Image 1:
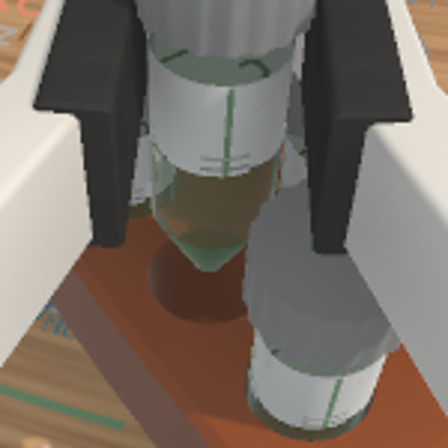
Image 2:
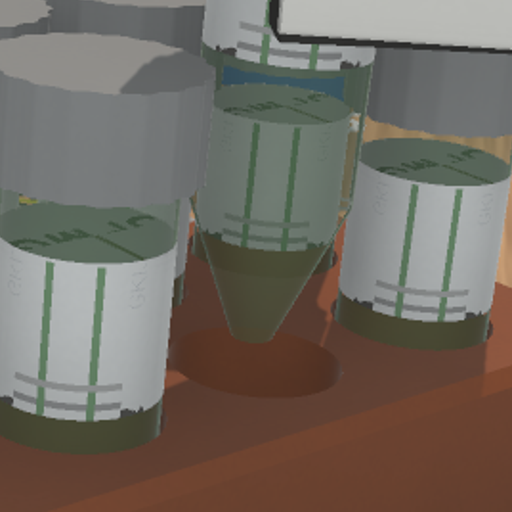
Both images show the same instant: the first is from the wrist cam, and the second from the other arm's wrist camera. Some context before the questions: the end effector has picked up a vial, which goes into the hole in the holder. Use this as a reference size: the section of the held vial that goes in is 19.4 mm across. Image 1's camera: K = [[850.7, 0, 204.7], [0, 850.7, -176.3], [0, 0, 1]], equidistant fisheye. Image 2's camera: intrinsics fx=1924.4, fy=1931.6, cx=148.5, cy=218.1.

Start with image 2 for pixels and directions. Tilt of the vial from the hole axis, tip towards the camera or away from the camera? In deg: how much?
0.8° towards

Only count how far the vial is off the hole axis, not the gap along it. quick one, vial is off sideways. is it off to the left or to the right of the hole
to the left

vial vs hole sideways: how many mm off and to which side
0.8 mm, left

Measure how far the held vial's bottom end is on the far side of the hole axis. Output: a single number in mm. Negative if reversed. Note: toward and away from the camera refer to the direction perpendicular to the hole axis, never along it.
-0.2

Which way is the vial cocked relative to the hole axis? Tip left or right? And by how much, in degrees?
1.0° left

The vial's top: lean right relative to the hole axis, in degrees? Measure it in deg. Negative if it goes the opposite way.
1.0
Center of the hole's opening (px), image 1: [208, 275]
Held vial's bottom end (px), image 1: [208, 260]
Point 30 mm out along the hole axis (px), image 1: [213, 164]
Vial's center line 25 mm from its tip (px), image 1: [214, 170]
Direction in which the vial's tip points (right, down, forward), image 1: [-0.03, 0.90, 0.44]
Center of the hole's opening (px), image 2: [255, 361]
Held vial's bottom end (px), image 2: [251, 335]
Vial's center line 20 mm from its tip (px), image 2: [271, 173]
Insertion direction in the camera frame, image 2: [-0.08, 0.94, 0.33]
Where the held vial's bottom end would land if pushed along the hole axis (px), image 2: [248, 361]
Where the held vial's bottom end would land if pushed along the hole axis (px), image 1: [207, 271]

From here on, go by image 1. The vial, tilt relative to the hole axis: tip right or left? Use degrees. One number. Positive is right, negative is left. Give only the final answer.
-0.6

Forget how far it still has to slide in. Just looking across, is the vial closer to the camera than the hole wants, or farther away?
farther away

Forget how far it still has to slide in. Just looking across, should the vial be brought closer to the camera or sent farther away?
closer
